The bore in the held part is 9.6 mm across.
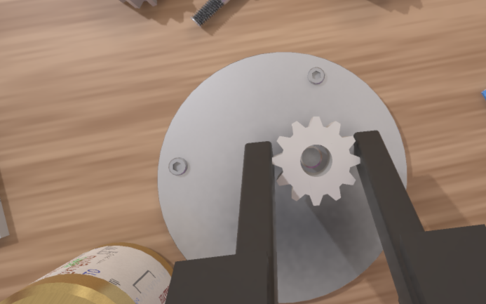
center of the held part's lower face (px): (313, 158)
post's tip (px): (311, 157)
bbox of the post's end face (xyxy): [301, 147, 320, 166]
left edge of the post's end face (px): (301, 157)
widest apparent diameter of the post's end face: 19 px
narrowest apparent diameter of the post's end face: 19 px
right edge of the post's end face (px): (320, 157)
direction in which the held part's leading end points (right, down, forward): [-0.08, 0.08, 0.99]
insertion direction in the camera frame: [-0.08, 0.07, 0.99]
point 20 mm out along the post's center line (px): (314, 160)
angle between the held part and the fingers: 30 degrees
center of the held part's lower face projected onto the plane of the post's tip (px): (313, 157)
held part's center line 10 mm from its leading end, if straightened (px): (315, 159)
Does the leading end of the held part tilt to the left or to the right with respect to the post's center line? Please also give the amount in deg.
0 degrees
